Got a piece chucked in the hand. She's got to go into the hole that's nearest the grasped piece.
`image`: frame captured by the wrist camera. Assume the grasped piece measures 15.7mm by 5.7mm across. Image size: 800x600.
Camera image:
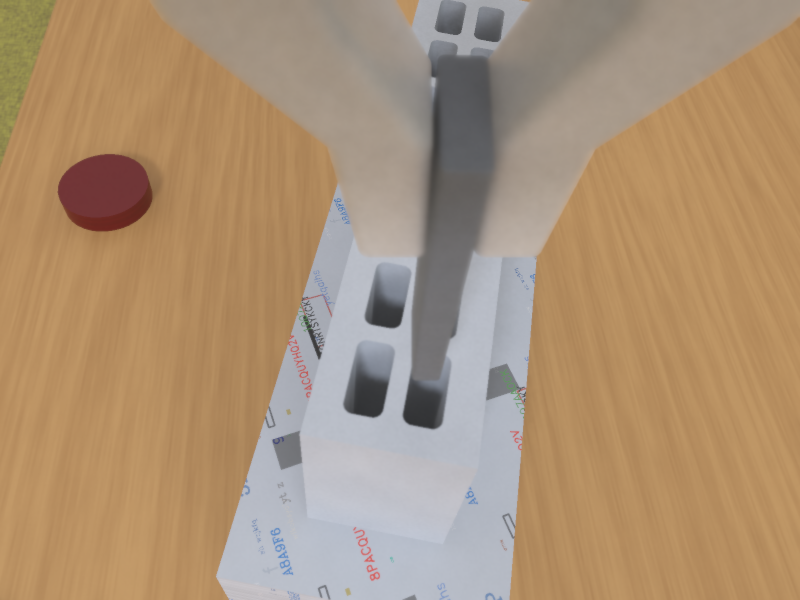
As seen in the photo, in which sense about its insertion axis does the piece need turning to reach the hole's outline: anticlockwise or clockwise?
clockwise
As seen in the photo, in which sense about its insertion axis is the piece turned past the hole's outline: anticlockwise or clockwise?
anticlockwise
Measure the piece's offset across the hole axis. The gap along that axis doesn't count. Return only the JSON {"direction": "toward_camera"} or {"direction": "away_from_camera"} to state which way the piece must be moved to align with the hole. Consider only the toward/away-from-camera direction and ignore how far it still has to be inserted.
{"direction": "toward_camera"}
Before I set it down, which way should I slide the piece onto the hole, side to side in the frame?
Right
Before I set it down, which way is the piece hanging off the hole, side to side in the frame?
Left
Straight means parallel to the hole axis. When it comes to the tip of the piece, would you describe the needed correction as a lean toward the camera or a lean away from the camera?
Toward
